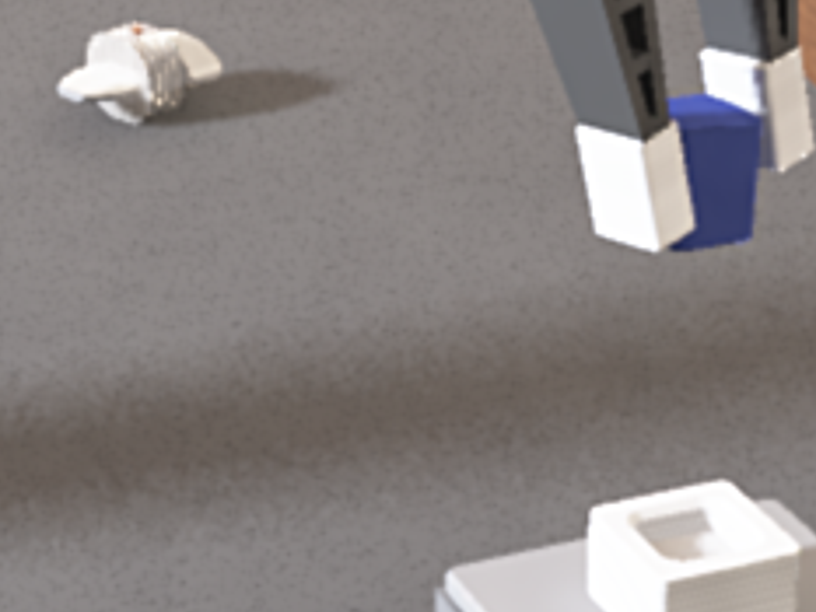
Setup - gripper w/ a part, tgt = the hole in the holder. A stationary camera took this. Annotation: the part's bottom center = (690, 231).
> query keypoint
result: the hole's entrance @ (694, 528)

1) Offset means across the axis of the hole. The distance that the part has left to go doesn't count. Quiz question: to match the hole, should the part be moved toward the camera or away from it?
Toward it
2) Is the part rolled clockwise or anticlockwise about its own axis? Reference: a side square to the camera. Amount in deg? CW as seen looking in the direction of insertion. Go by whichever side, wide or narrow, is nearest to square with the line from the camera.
Anticlockwise, 34°
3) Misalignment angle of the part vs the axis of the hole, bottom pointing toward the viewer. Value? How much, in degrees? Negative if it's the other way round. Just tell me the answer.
2
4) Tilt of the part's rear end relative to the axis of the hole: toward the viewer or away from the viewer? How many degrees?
Away, 2°
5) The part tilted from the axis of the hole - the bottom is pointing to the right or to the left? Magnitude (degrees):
Left, 1°
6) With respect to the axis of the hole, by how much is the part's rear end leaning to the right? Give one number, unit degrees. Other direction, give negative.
1
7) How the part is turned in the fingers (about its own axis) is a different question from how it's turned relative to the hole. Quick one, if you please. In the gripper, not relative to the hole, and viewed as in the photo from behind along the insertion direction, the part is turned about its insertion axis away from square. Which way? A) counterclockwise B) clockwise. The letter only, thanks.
B
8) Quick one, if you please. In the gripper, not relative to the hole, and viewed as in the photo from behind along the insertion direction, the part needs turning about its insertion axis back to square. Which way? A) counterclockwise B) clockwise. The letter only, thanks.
A
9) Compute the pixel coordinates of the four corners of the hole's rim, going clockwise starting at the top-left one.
(626, 515), (714, 497), (762, 541), (672, 561)
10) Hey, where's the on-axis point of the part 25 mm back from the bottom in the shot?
(699, 111)
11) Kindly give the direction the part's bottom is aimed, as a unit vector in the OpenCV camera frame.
[-0.01, 0.90, 0.43]
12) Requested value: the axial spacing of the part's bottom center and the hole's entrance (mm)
60.9 mm
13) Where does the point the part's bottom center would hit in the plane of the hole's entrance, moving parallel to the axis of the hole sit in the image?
(679, 501)
